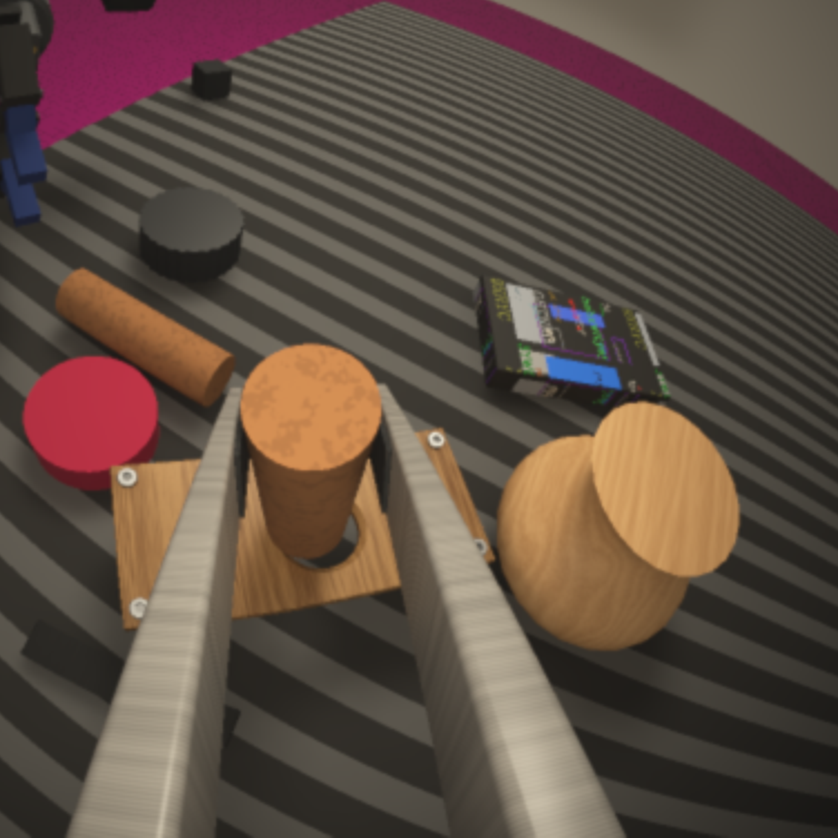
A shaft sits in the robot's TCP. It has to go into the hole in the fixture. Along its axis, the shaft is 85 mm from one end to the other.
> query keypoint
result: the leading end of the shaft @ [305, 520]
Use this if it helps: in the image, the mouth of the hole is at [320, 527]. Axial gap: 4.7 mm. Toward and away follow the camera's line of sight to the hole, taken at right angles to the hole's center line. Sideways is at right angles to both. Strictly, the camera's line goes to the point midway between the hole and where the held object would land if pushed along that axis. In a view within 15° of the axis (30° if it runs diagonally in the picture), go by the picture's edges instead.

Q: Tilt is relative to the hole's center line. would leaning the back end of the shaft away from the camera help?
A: yes
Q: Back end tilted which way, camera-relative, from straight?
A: Toward the camera.
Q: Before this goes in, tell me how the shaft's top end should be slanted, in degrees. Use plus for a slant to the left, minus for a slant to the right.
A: -5°
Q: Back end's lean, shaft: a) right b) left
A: b
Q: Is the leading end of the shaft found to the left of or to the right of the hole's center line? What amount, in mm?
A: Left, 5 mm
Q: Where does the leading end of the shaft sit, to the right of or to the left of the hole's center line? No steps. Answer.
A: Left
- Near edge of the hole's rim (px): [303, 562]
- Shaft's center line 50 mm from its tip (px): [308, 468]
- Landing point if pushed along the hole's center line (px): [303, 525]
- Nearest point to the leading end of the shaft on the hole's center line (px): [323, 522]
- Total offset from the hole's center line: 6 mm
